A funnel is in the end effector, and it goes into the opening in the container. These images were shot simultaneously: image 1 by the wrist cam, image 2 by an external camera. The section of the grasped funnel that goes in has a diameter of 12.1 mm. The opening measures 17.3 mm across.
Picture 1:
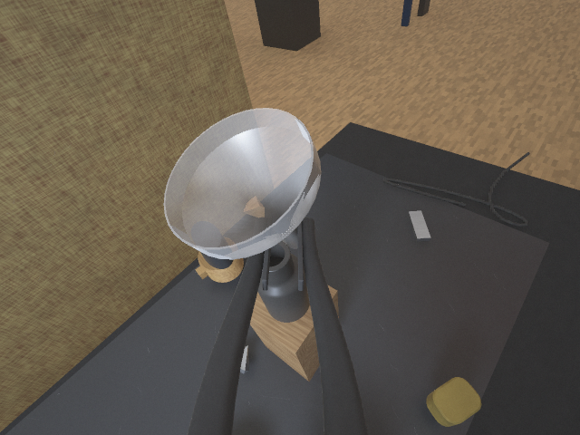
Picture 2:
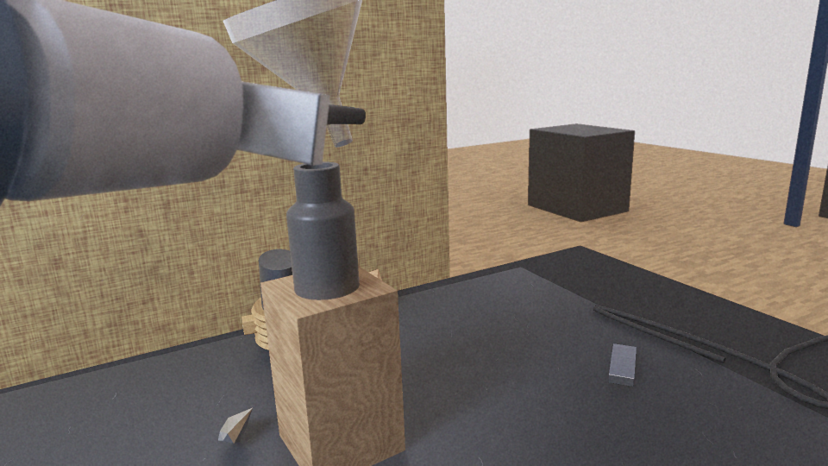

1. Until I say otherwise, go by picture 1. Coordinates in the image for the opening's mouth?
[271, 254]

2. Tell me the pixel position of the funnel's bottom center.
[295, 241]

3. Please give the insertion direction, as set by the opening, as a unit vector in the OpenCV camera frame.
[0.15, 0.64, 0.75]

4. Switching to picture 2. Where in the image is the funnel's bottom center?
[343, 143]

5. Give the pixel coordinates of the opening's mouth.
[316, 165]

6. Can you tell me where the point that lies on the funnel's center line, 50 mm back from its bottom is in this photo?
[307, 45]

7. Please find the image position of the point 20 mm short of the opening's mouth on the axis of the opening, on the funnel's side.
[313, 127]

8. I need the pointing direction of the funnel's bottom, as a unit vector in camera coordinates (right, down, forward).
[0.30, 0.87, 0.38]

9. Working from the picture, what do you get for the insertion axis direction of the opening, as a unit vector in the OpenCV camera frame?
[0.03, 0.96, 0.29]

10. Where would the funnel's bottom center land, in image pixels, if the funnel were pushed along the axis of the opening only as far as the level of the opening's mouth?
[345, 166]

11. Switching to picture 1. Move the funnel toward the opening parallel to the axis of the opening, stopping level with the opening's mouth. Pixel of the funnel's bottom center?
[298, 252]

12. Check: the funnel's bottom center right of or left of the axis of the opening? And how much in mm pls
Right, 16.4 mm

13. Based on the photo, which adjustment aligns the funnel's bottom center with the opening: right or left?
Left

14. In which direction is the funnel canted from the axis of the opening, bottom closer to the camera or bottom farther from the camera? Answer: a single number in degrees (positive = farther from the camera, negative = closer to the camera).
8

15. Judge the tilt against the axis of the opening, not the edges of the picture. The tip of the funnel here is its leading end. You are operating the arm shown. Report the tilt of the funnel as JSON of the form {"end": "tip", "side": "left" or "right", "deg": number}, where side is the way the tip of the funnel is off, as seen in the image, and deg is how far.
{"end": "tip", "side": "right", "deg": 15}

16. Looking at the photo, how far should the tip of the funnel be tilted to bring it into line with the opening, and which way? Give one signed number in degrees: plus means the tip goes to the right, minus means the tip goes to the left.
-15°

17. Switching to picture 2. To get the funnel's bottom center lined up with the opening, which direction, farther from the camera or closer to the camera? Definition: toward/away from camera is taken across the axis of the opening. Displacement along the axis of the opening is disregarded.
Farther

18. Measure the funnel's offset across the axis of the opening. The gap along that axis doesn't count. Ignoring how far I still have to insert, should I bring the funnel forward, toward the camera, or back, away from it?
I should bring it back.
